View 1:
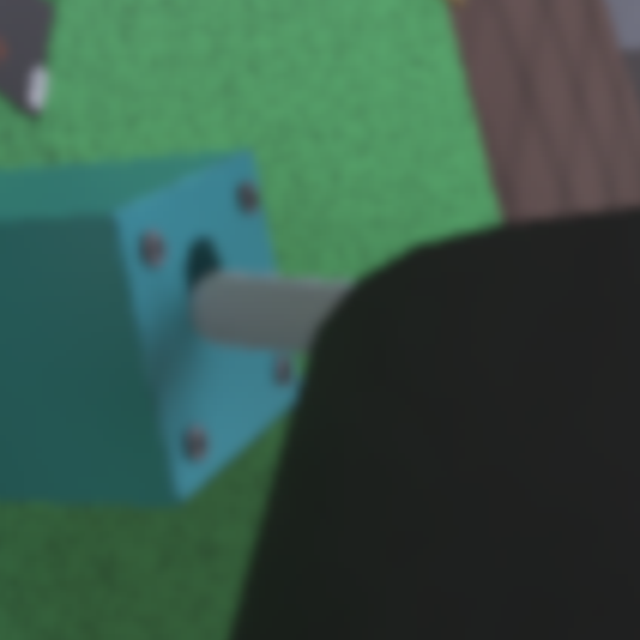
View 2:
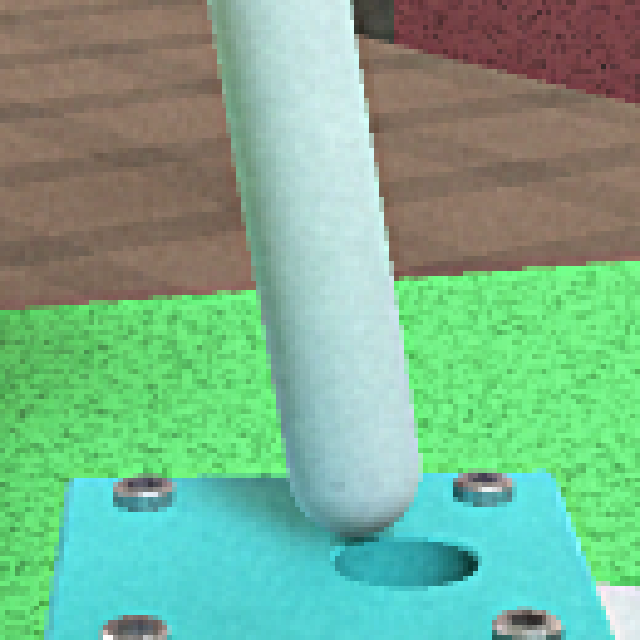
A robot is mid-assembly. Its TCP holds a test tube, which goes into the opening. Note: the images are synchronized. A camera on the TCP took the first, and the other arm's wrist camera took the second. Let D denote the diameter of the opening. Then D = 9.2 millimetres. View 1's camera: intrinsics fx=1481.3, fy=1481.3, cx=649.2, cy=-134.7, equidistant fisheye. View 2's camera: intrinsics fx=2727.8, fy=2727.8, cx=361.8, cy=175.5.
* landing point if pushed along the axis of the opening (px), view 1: (190, 306)
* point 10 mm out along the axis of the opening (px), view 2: (406, 409)
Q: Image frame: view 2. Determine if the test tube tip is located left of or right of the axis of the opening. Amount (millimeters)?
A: left, 2.7 mm
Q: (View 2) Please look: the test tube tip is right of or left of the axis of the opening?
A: left
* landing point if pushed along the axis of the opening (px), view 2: (364, 532)
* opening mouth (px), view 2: (405, 559)
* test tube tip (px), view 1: (192, 306)
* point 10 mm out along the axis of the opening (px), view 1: (281, 270)
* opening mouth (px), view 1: (205, 275)
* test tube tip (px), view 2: (364, 528)
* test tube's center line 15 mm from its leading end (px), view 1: (315, 317)
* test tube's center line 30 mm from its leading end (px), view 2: (293, 91)
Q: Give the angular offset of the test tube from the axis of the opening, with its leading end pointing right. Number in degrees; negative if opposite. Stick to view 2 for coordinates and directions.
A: 9
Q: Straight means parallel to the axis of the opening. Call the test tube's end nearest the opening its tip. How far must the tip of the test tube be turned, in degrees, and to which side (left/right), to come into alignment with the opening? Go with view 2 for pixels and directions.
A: 9 degrees, left
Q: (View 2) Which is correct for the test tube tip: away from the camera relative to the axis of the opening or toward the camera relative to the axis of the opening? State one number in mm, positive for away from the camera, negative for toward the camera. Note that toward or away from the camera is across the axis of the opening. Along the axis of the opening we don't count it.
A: 4.8
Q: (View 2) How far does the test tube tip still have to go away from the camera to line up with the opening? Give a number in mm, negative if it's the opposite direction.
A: -4.8
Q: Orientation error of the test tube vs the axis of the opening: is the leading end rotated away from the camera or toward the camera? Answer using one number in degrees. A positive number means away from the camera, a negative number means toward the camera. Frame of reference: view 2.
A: 5
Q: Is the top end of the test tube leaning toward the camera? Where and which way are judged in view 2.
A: Yes
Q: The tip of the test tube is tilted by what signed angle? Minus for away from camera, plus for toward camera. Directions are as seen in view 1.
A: +6°
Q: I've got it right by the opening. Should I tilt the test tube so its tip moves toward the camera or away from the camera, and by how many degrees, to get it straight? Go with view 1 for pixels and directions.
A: Tip away from the camera, 6°
